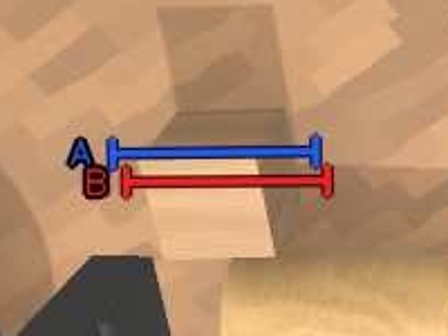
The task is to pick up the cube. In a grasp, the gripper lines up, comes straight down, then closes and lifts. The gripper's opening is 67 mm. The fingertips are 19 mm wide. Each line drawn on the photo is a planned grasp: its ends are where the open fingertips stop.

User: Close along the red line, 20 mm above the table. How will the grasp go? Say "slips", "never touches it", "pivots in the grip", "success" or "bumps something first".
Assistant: success
